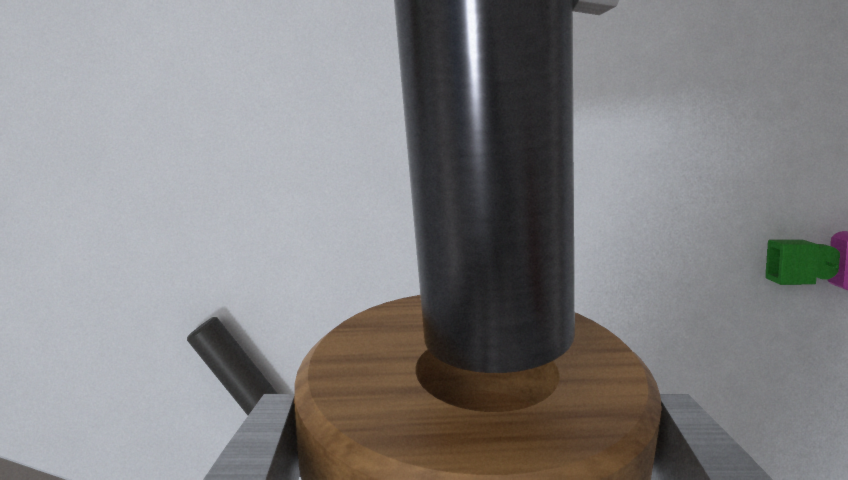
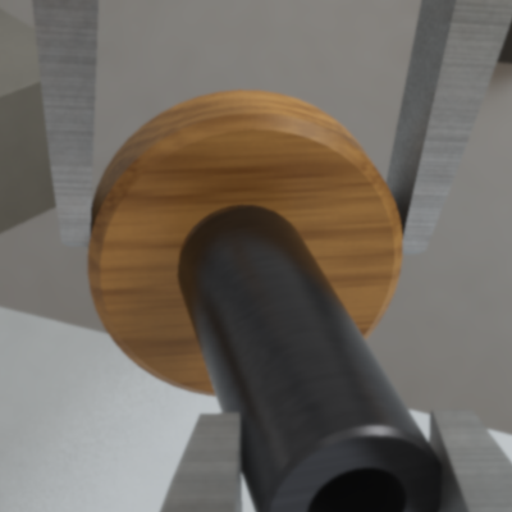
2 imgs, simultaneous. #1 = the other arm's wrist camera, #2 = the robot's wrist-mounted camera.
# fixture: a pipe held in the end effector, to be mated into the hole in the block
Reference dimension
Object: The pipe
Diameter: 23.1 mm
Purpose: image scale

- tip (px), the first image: (498, 332)
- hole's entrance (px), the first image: (487, 370)
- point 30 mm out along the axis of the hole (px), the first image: (495, 195)
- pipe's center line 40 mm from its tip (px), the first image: (486, 72)
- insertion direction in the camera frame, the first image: [-0.01, 0.92, 0.38]
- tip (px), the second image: (242, 267)
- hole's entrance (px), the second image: (241, 262)
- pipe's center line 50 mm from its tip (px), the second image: (325, 443)
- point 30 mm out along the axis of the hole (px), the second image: (265, 348)
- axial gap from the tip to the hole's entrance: 8.8 mm
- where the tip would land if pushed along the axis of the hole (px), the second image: (236, 246)
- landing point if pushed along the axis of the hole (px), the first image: (496, 381)

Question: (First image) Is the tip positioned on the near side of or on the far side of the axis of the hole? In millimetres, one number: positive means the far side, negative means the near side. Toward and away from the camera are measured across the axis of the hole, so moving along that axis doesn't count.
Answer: -3.2

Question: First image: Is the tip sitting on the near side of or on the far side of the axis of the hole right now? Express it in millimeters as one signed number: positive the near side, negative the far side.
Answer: 3.2

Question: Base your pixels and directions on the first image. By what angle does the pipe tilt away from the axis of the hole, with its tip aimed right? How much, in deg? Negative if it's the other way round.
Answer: 5
